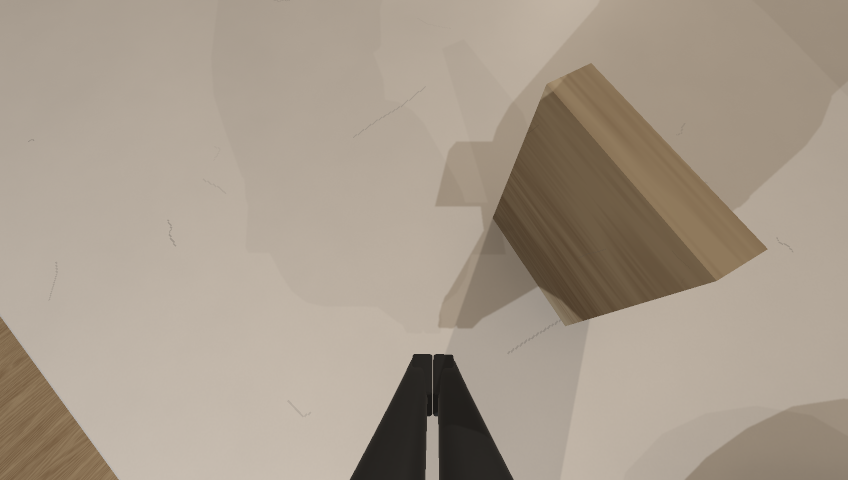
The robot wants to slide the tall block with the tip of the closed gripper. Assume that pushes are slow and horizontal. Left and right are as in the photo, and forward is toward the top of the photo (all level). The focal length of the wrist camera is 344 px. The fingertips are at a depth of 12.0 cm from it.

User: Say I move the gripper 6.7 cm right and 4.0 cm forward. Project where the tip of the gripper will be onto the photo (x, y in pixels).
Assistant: [606, 252]

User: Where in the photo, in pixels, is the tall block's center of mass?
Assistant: [574, 227]

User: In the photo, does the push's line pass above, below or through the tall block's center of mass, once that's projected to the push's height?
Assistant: Below it

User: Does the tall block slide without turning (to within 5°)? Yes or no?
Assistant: No
